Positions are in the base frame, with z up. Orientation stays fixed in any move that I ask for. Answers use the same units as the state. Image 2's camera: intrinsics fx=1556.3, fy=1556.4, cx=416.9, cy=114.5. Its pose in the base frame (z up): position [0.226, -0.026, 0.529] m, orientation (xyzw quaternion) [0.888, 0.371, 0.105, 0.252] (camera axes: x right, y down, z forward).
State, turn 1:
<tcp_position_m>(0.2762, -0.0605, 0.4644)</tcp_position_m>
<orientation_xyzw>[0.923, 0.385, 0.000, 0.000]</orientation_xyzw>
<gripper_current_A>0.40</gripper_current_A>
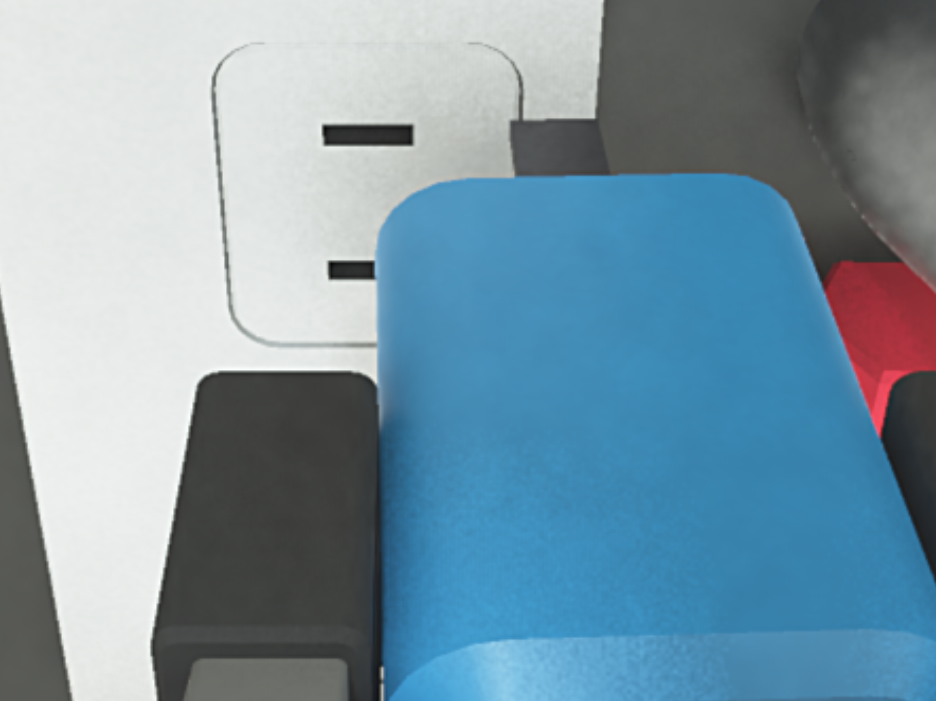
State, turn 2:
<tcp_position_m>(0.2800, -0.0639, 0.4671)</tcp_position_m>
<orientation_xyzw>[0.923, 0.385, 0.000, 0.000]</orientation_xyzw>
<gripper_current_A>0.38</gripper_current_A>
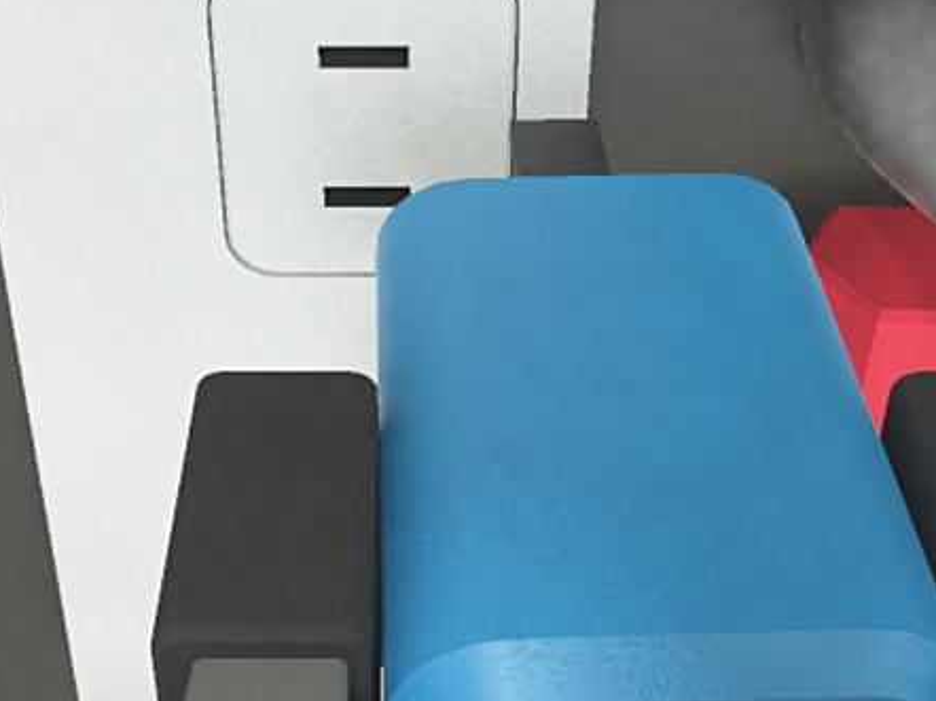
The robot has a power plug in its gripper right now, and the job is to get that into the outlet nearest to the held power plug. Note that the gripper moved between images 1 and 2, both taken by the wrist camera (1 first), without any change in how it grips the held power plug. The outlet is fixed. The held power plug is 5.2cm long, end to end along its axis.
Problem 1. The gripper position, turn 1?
(0.2762, -0.0605, 0.4644)

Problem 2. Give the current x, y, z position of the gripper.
(0.2800, -0.0639, 0.4671)
